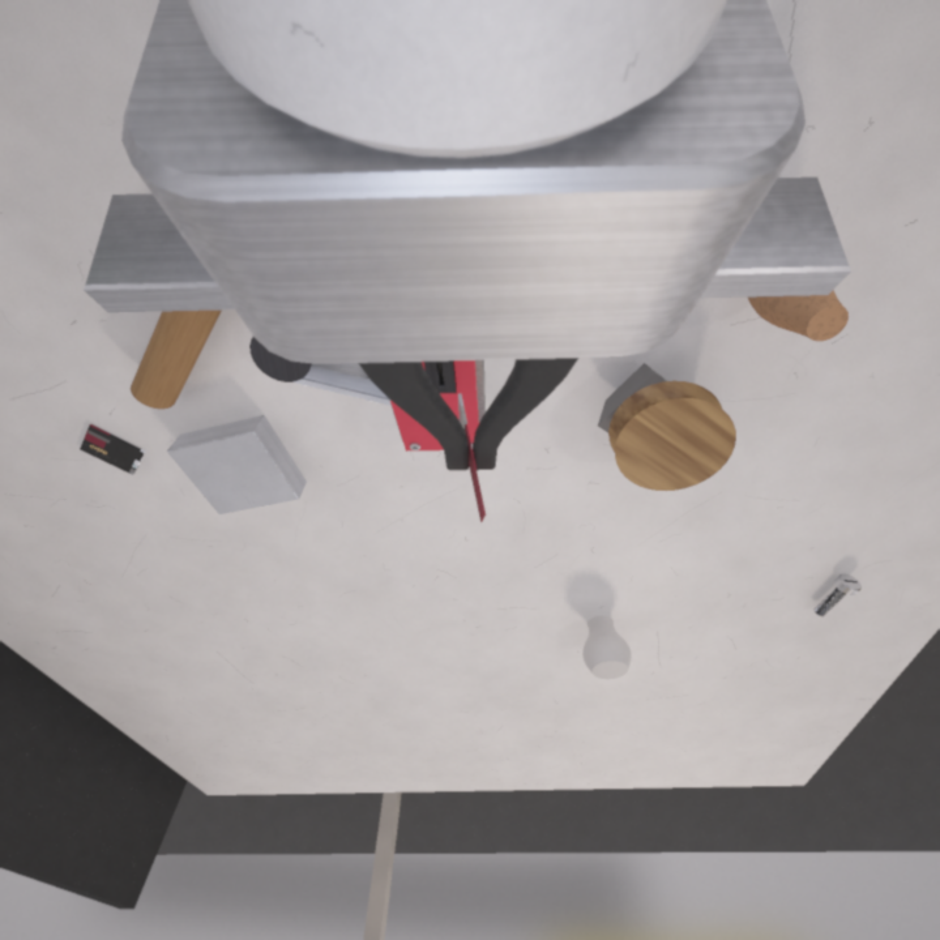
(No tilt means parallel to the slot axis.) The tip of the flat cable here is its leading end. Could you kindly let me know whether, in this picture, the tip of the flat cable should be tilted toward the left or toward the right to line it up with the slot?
The tip should be tilted toward the right.
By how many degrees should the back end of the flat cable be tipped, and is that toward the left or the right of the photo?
13°, toward the left.
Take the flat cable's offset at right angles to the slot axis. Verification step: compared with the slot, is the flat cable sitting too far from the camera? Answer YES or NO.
NO
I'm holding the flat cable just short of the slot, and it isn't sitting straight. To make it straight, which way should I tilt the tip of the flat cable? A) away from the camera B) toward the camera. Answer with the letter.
A
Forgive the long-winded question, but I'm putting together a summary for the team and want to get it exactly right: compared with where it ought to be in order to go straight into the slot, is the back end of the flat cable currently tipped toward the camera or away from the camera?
Away
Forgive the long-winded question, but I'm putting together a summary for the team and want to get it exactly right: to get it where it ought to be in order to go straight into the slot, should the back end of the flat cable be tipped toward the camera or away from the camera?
Toward
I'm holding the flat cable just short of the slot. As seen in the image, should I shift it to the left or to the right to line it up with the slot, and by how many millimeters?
To the left, 8 mm
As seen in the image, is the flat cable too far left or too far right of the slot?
Too far right
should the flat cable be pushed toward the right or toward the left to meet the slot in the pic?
toward the left
